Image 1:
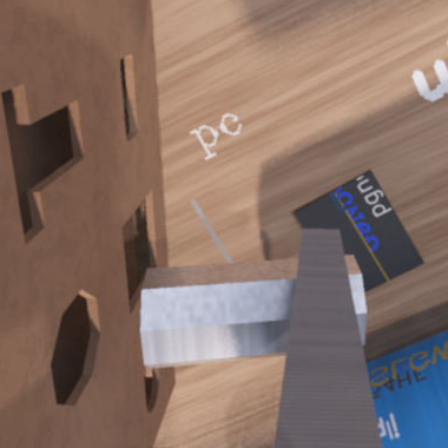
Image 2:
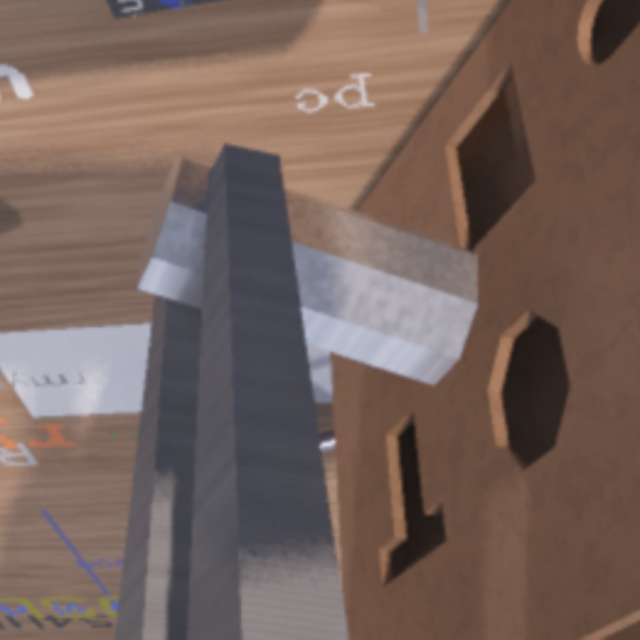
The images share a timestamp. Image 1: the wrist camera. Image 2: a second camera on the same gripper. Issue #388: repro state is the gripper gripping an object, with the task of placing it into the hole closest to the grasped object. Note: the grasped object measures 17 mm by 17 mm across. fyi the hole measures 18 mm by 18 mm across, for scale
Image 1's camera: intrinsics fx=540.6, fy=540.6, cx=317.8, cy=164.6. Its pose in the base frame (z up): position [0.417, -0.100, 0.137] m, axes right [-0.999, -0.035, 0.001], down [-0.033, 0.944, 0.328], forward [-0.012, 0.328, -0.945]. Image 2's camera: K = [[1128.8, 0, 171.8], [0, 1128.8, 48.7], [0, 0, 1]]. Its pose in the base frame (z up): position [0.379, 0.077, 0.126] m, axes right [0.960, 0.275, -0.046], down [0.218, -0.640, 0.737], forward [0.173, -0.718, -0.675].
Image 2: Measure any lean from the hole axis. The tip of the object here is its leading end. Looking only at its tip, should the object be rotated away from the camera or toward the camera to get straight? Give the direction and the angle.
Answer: Away from the camera, 5.7°

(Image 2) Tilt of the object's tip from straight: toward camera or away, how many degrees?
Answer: Toward, 5.7°

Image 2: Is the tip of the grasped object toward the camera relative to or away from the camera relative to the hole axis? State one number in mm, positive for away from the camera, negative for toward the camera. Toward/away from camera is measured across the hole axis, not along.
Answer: 5

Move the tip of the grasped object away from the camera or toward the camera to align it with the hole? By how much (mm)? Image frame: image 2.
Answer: Toward, 5 mm

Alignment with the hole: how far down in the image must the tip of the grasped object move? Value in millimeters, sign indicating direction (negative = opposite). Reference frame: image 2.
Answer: 7

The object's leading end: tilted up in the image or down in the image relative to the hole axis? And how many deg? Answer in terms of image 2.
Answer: Down, 7.3 degrees

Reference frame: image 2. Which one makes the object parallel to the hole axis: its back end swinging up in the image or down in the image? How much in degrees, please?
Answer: Down, 7.3 degrees
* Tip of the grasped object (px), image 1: (148, 318)
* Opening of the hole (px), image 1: (78, 347)
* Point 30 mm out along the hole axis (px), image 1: (254, 352)
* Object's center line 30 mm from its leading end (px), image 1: (309, 305)
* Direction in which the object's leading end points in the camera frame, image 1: [-0.99, 0.04, -0.16]
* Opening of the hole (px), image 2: (526, 388)
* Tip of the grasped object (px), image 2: (447, 314)
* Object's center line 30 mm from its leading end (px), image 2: (227, 240)
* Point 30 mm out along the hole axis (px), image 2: (299, 346)
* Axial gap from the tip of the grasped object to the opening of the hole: 10 mm
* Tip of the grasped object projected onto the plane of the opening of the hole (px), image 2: (515, 327)
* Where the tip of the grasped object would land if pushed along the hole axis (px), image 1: (97, 316)
